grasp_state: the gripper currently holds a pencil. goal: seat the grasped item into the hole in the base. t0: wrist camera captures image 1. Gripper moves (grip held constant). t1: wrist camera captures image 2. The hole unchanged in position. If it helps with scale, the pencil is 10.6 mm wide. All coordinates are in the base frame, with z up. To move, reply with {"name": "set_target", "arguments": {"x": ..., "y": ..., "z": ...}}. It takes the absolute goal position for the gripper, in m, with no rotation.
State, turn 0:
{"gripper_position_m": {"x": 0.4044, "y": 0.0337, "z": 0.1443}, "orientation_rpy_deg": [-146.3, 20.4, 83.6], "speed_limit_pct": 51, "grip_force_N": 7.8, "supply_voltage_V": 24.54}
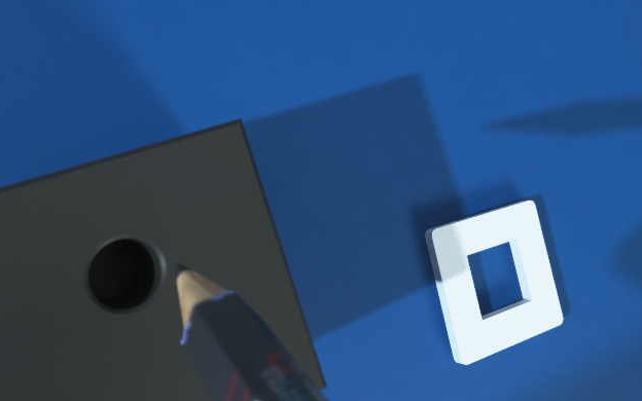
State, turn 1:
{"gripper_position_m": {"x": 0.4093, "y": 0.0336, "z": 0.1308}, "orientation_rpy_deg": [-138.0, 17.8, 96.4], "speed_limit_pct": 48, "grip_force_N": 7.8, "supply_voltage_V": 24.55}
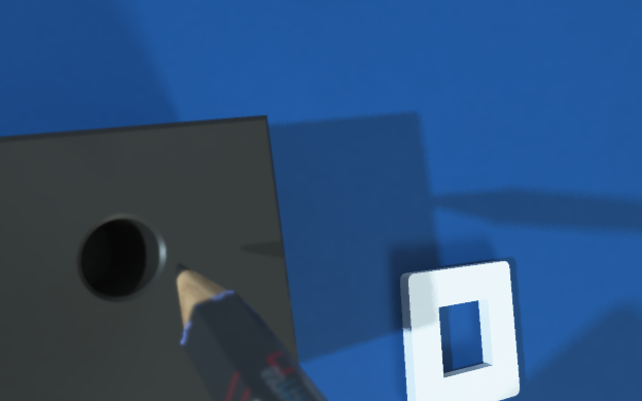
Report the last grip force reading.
7.8 N
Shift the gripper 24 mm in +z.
{"name": "set_target", "arguments": {"x": 0.4093, "y": 0.0336, "z": 0.1548}}
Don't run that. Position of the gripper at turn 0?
{"x": 0.4044, "y": 0.0337, "z": 0.1443}
